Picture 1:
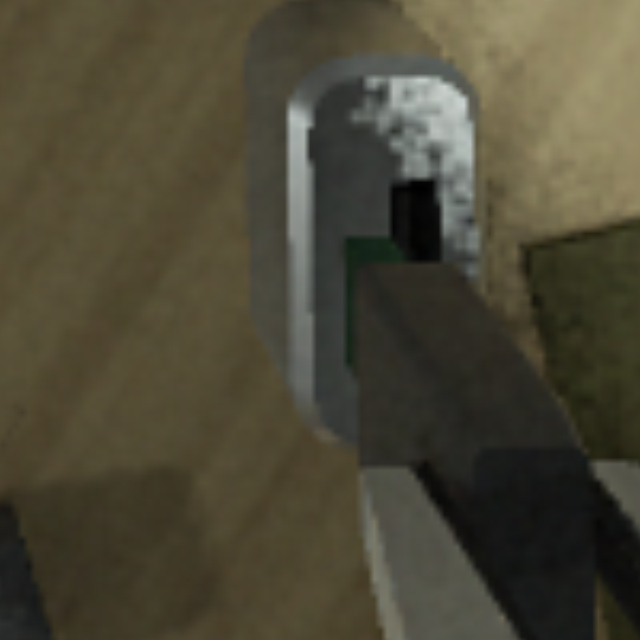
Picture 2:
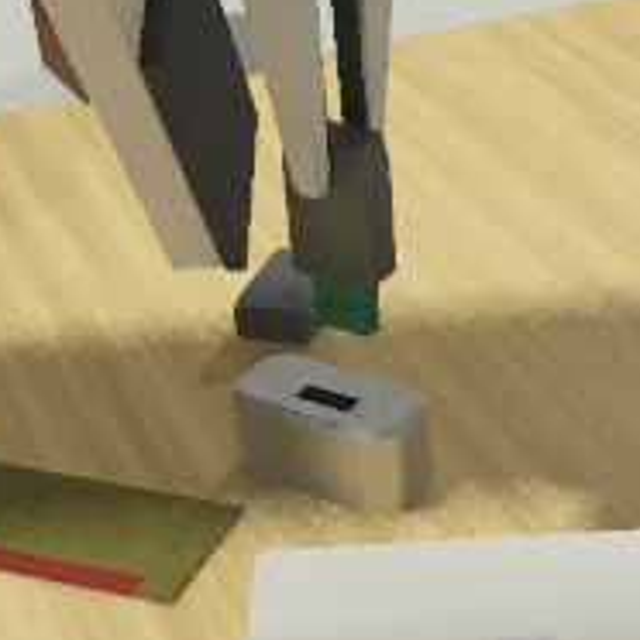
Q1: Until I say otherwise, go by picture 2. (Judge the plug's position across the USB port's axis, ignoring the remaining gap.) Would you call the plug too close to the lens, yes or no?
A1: No
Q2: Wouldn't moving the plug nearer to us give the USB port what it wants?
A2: Yes
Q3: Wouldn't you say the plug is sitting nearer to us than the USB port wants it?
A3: No
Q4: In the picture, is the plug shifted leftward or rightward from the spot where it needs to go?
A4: It's shifted rightward.
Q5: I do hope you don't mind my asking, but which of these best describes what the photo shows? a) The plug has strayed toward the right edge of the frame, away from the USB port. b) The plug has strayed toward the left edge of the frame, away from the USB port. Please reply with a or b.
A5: a
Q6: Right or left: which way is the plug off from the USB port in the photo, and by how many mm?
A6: Right, 5.4 mm
